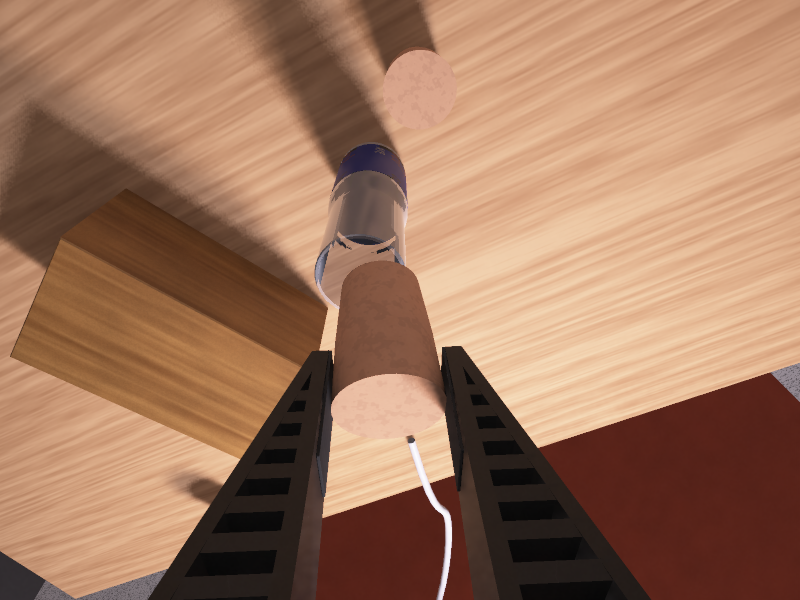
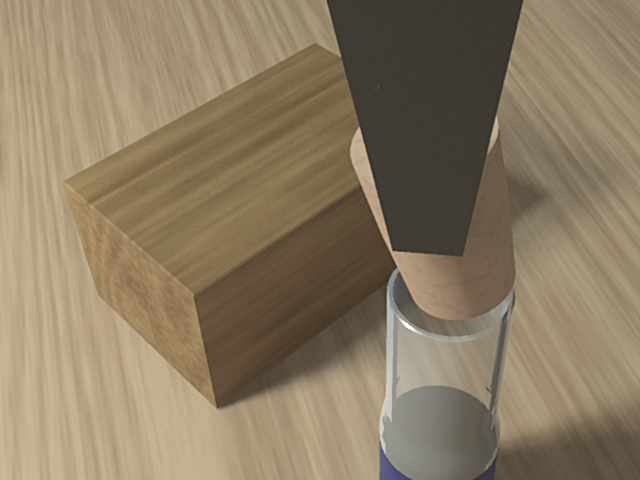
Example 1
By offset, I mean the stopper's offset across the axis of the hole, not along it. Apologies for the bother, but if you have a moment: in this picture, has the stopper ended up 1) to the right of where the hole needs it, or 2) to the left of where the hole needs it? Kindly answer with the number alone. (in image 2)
1
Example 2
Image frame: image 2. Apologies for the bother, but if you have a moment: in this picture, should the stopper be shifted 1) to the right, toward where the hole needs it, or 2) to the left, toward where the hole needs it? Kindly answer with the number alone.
2
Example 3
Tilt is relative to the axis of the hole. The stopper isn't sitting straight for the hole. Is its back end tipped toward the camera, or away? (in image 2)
Toward
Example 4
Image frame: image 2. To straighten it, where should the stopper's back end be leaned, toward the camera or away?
It should be leaned away from the camera.
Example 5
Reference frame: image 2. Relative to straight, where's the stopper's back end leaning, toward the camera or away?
It's leaning toward the camera.
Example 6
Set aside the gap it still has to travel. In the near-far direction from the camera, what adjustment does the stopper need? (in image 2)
Move it farther from the camera.
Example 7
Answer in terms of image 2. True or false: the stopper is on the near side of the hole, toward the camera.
True
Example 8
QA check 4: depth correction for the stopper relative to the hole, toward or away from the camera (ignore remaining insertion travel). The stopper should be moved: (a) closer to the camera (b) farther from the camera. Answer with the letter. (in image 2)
b
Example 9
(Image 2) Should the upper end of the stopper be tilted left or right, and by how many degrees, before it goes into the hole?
Right, 13.5 degrees
